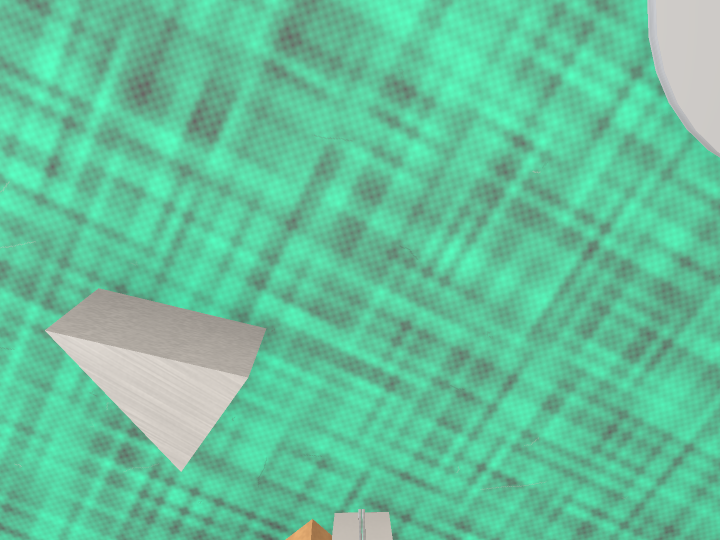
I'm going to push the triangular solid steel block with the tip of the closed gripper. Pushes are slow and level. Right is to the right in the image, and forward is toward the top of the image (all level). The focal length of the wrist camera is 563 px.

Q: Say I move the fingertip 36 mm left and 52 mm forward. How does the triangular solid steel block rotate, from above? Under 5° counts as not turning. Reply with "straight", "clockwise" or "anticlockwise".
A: anticlockwise

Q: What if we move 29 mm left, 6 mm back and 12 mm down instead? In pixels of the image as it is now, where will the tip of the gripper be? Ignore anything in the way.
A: [262, 513]
